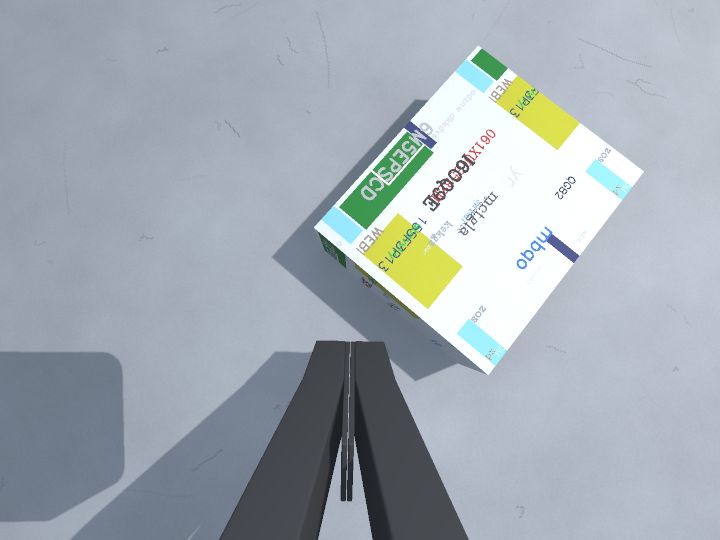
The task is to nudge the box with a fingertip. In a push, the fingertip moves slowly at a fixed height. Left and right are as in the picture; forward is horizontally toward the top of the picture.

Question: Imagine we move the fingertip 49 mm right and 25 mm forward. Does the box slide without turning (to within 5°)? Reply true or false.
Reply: false
